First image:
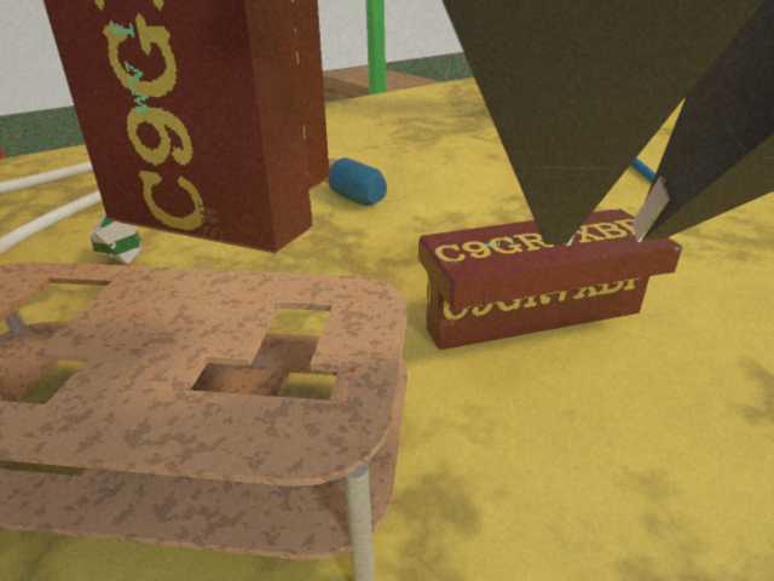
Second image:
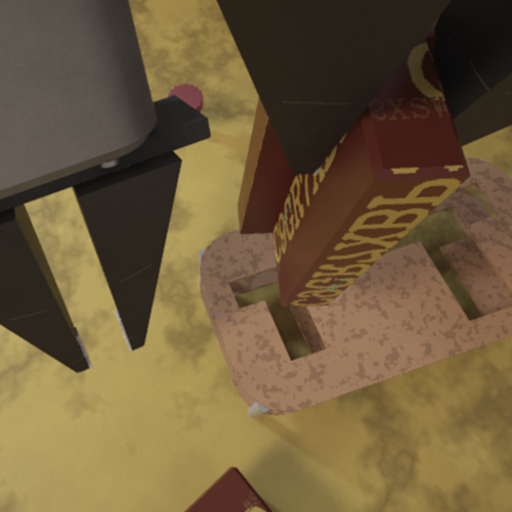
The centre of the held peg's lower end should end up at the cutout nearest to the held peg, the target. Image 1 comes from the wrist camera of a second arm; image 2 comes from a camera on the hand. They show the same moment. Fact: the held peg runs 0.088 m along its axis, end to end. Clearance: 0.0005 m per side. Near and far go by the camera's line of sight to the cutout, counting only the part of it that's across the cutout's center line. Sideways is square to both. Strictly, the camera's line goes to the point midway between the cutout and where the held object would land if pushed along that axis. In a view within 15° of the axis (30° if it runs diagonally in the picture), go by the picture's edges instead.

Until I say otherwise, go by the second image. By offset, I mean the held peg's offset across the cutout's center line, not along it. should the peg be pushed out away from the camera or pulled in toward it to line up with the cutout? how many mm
pulled in toward the camera, 5.0 mm
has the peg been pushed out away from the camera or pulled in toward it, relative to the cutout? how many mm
pushed out away from the camera, 5.0 mm
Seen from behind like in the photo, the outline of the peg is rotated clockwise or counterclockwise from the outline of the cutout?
clockwise
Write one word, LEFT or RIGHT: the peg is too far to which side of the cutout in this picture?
LEFT
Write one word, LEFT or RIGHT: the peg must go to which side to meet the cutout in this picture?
RIGHT
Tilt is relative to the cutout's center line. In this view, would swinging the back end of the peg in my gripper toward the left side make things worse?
No
